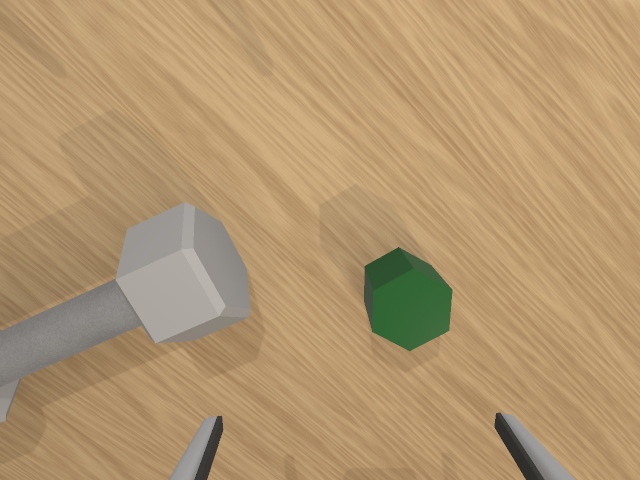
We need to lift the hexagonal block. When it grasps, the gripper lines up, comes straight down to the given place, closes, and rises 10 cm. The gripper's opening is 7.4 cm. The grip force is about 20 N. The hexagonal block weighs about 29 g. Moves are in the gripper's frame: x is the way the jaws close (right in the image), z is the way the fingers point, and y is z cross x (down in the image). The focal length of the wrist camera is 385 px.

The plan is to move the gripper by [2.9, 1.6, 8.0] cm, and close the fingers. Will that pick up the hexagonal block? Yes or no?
No
